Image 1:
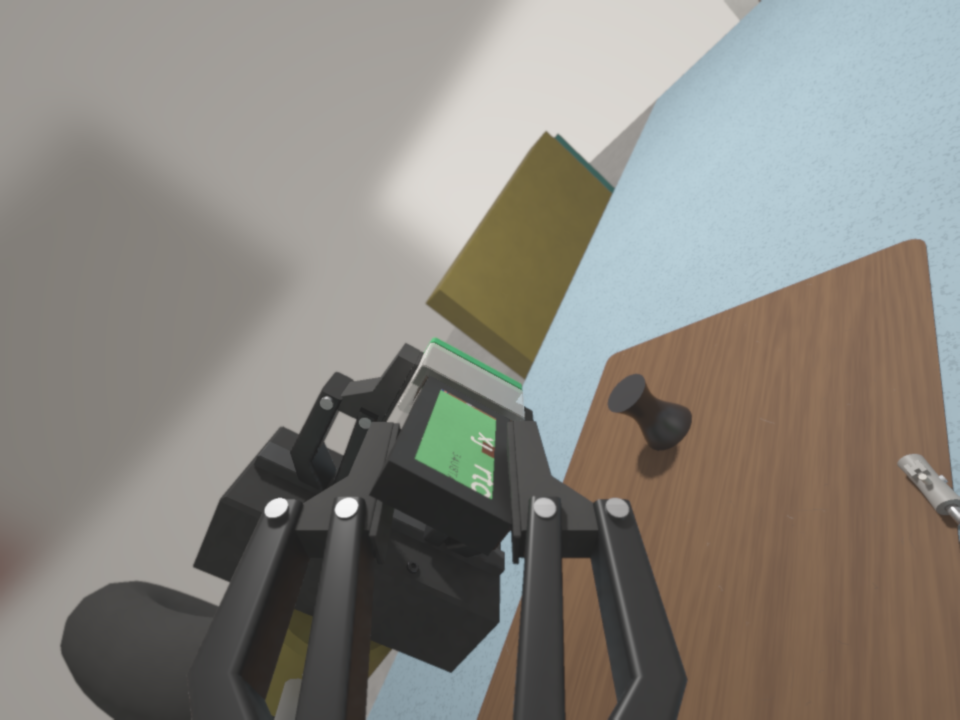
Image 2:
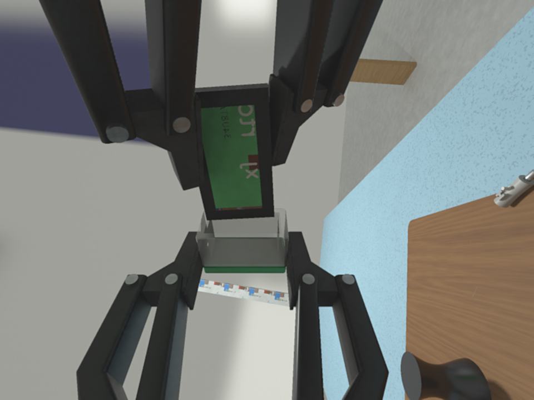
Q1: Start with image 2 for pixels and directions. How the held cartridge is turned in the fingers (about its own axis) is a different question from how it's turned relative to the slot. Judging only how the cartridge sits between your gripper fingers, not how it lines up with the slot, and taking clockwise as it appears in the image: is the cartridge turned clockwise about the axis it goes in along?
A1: Yes
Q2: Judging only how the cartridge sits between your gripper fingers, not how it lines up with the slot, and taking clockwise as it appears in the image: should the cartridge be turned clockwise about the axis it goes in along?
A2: No
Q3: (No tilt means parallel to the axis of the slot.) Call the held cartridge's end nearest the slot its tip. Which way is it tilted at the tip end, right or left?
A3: right
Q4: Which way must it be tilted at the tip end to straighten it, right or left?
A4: left
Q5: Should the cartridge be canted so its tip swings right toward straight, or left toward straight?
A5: Left
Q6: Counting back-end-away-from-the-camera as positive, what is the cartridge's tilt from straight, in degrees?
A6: 6 degrees
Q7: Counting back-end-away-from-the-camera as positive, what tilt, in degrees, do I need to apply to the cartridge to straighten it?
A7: -6 degrees
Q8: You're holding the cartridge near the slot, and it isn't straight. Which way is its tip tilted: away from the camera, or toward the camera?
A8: toward
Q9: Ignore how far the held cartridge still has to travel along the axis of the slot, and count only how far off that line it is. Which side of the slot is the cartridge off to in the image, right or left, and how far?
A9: Left, 1 mm
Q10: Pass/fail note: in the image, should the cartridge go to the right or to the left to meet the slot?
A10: To the right
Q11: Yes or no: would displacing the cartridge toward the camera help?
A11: Yes
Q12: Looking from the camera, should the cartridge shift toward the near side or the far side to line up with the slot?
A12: Near side
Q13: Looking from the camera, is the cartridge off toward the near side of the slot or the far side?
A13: Far side
